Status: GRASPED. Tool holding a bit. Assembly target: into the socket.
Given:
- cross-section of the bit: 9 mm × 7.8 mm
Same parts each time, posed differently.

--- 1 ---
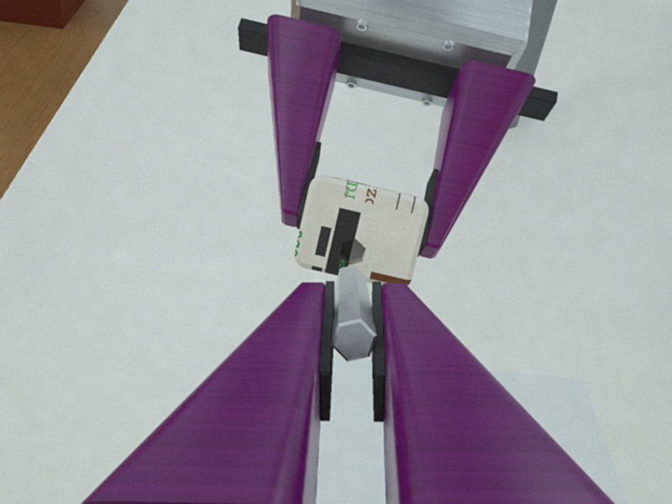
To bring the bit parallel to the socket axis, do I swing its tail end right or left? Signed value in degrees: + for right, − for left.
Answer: -1
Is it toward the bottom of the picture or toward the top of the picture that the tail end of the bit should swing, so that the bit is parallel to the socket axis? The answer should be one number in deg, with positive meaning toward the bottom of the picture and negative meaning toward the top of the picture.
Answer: 0
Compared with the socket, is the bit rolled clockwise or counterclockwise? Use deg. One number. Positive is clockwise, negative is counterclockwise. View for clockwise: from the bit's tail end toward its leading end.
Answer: 4
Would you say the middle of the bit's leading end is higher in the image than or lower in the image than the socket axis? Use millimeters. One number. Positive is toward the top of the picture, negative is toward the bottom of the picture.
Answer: -2.5
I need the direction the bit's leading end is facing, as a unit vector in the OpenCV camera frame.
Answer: [0.01, -0.13, 0.99]

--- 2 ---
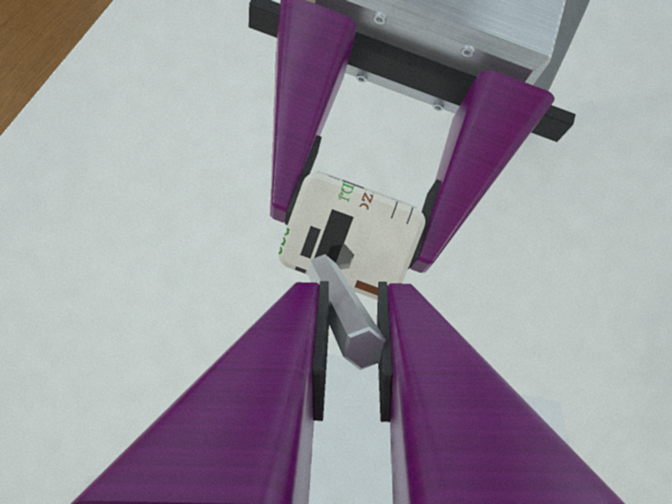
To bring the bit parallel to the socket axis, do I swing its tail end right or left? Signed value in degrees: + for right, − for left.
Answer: -10
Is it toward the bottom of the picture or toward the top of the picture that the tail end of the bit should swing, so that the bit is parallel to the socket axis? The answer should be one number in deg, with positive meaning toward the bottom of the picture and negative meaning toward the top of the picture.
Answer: -3
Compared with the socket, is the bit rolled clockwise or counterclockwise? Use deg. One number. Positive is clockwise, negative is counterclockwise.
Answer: -9
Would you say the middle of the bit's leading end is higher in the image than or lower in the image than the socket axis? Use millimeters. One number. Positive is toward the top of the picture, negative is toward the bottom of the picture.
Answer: 1.2
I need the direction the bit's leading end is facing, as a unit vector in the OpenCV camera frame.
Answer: [-0.15, -0.20, 0.97]

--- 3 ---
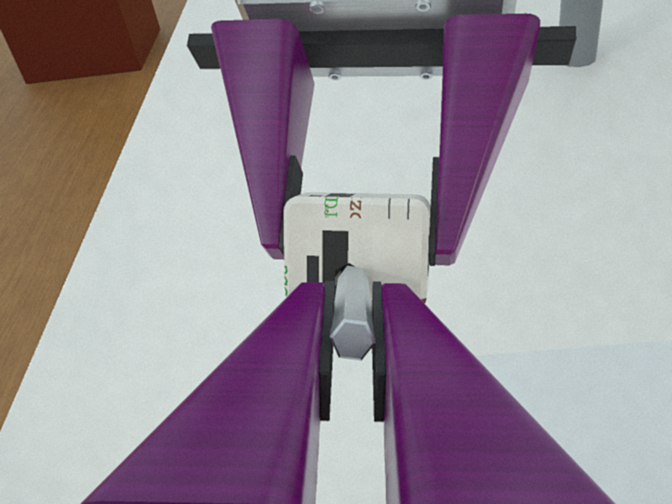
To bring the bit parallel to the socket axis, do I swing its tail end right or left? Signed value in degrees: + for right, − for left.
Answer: -8
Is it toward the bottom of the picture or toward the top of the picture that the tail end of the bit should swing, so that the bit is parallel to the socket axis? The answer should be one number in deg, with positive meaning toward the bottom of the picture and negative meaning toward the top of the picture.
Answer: 3
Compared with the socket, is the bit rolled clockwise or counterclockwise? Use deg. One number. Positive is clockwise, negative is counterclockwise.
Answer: -23
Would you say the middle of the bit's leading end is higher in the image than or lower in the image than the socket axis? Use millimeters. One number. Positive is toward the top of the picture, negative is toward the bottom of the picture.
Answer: 0.1
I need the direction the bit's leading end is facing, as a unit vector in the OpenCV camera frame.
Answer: [0.02, -0.13, 0.99]

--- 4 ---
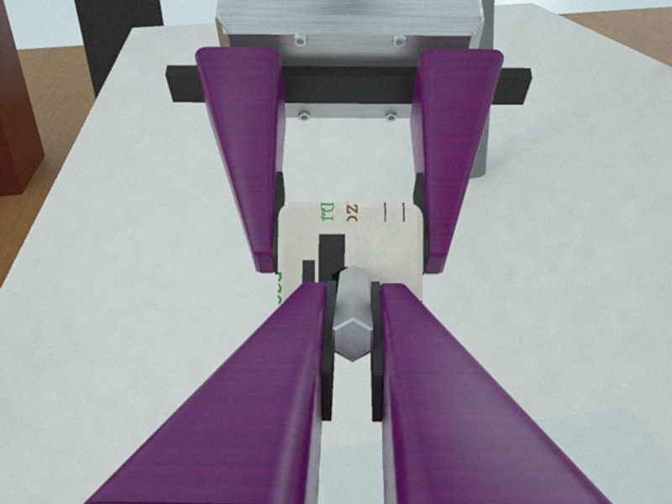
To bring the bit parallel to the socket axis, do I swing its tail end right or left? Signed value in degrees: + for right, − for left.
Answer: 2
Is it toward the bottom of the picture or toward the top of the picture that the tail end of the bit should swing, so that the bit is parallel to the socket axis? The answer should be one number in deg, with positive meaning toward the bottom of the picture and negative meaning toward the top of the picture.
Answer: -9
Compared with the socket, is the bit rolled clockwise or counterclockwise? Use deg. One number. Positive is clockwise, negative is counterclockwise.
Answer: 0
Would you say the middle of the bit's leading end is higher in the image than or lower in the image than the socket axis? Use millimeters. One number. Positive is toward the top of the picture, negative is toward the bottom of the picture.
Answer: 1.0
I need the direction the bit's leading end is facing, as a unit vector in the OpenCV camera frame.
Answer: [0.02, -0.13, 0.99]
